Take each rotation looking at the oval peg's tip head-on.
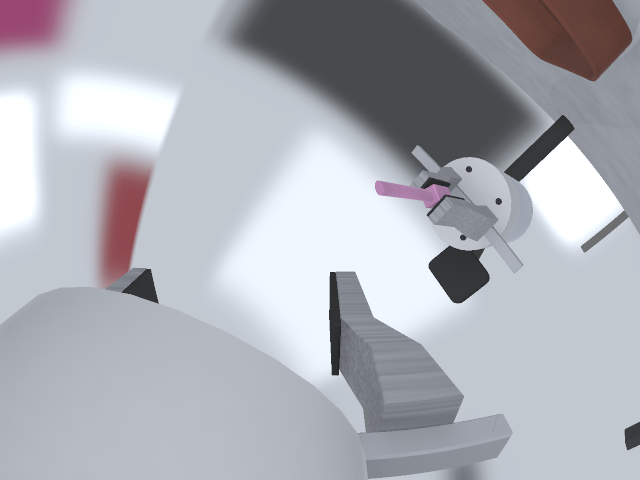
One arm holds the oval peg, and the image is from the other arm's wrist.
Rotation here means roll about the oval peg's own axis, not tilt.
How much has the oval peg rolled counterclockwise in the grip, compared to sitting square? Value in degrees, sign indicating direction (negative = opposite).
-20
